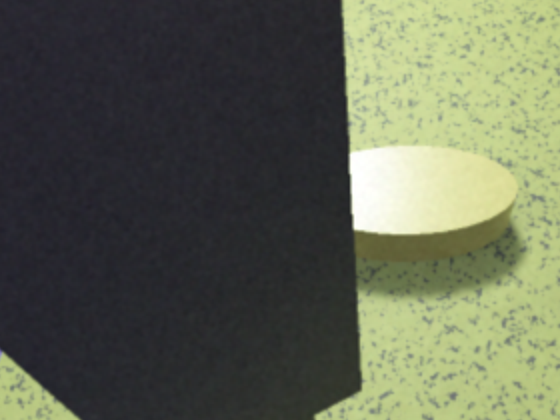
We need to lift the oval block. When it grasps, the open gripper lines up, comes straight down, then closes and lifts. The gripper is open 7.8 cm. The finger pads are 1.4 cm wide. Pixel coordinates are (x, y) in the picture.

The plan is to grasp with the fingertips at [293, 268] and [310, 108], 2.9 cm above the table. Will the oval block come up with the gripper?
No
